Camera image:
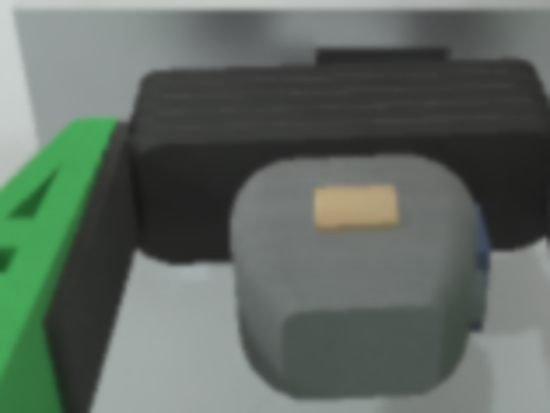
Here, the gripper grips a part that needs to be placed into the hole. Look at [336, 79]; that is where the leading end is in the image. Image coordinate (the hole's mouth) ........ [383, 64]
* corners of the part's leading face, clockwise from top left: [270, 66], [400, 62], [399, 92], [271, 96]
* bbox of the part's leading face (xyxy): [270, 62, 400, 96]
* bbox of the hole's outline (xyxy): [314, 47, 452, 81]
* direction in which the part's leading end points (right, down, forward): [-0.06, -0.47, 0.88]
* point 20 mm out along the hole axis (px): [390, 162]
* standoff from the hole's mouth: 3 mm
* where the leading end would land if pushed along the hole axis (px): [336, 68]

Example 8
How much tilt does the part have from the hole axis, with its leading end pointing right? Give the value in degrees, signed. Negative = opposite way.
-3

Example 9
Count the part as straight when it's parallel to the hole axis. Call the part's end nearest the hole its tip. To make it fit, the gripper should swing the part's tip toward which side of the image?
Right

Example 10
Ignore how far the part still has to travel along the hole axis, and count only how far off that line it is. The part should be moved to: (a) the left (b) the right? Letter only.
b
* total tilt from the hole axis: 3 degrees
